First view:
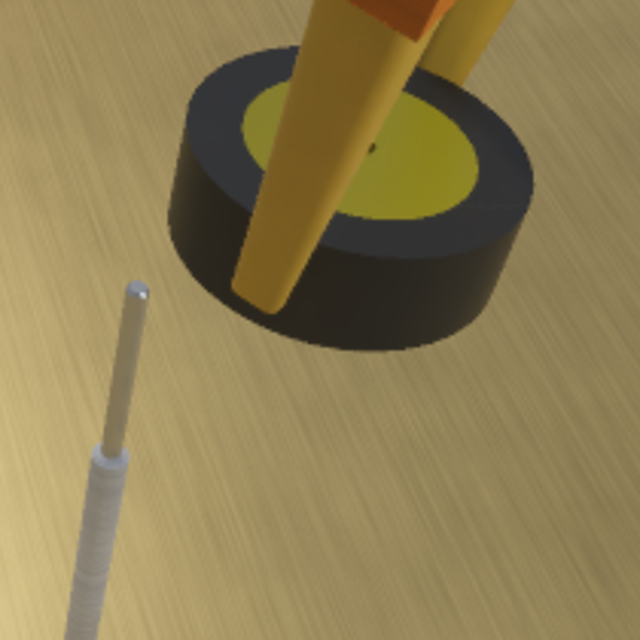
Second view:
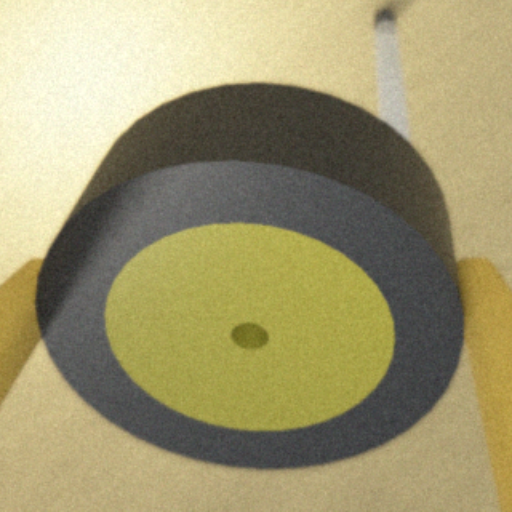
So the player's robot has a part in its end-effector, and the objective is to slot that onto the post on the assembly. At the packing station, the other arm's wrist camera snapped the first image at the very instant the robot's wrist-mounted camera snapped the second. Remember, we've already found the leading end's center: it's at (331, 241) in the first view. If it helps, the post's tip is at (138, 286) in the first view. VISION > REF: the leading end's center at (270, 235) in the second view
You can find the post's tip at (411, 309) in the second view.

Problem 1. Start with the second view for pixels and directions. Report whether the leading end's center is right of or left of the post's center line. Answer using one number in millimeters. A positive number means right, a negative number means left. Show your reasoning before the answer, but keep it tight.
Leading end at (270, 235), post at (411, 309)
Gap along the axis ≈ 6.2 mm
Pushed straight on, it lands at (274, 207)
Its miss has a component of 138.1 px left
Scale that way ≈ 6.23 px/mm
Offset = 138.1 / 6.23 = 22.2 mm
So: -22.2
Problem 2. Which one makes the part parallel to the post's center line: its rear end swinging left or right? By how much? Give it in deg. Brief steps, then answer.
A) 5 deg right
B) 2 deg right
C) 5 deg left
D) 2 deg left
Leading end at (270, 235)
10 mm back along its center line: (259, 287)
If it were straight, that would be at (262, 287)
The difference has a component of 2.3 px left
At about 7.55 px/mm, that's 2.3 / 7.55 = 0.3 mm
Its rear end leans asin(0.3 / 10) = 2° that way, so its leading end points right
So: B
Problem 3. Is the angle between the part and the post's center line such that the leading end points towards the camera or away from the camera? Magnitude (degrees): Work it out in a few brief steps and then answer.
If it were straight, the part would be seen about 42° from end-on
It's seen about 43° from end-on
Its rear end leans 43 - 42 = 1° away from the camera, so its leading end points towards the camera
So: 1 deg towards
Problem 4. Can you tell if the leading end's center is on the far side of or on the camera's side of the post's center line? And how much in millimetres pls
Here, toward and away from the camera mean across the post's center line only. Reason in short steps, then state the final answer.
The second view: leading end at (270, 235), post at (411, 309)
The first view: leading end at (331, 241), post at (138, 286)
Let g be the gap along the axis, d the offset away from the second view's camera, and s the offset to the right in the second view
s ≈ -22.2 mm
In the second view it looks -11.4 mm out along the axis: 0.74 g + 0.67 d + 0.08 s = -11.4
In the first view it looks 28.7 mm across the axis (right is positive): -0.9 d - 0.43 s = 28.7
Solving: g = 6.3 mm, d = -21.3 mm
So: 21.3 mm to the camera's side
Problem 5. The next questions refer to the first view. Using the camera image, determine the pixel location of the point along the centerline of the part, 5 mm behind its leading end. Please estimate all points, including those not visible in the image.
(339, 215)
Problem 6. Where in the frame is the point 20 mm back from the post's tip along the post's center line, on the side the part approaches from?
(155, 180)
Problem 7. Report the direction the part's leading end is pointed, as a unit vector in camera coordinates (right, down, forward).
[-0.13, 0.62, 0.77]
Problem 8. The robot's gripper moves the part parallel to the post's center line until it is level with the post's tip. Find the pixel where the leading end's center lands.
(322, 272)
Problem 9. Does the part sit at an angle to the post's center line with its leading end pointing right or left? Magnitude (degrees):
1 deg left
